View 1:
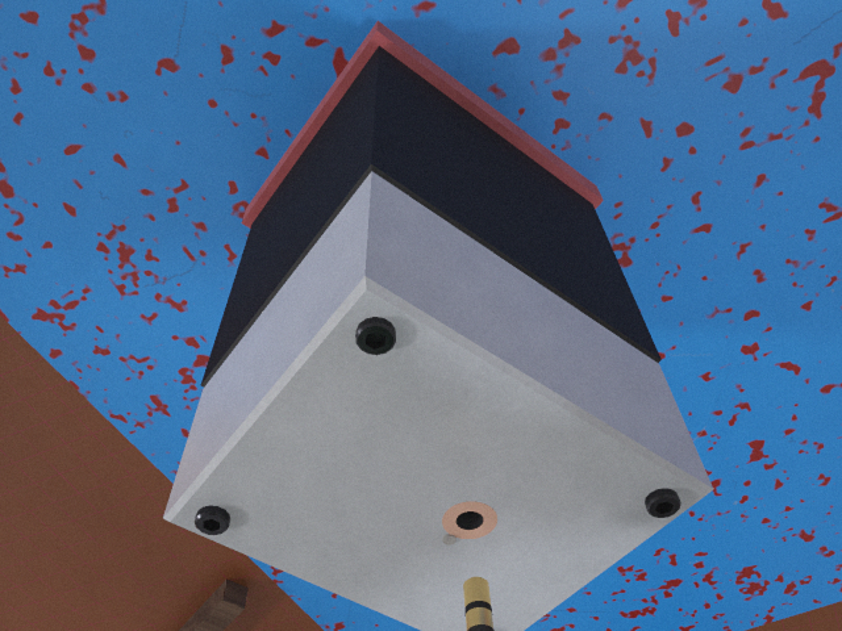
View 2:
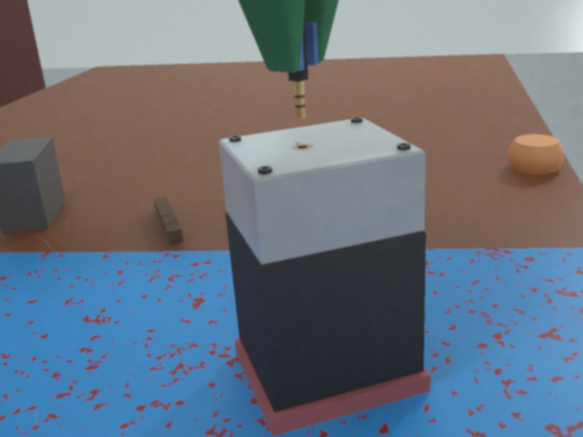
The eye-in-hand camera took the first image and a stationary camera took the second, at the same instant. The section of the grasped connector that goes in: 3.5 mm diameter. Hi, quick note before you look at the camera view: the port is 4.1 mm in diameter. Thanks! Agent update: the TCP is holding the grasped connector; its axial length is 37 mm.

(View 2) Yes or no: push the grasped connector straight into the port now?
Yes. It's lined up and straight, so slide it straight in.
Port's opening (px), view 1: (469, 520)
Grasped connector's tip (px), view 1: (475, 582)
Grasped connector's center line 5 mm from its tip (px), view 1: (478, 614)
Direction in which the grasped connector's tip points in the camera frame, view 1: [-0.02, -0.57, 0.82]
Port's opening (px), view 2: (302, 147)
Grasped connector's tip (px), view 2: (300, 118)
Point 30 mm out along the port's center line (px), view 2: (297, 64)
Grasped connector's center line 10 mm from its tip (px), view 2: (299, 90)
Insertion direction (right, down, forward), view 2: [0.06, 0.92, 0.39]
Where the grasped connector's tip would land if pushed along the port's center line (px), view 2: (302, 147)
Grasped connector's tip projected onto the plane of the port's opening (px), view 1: (469, 520)
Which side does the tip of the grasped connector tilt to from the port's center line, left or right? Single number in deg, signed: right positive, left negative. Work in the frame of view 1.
0
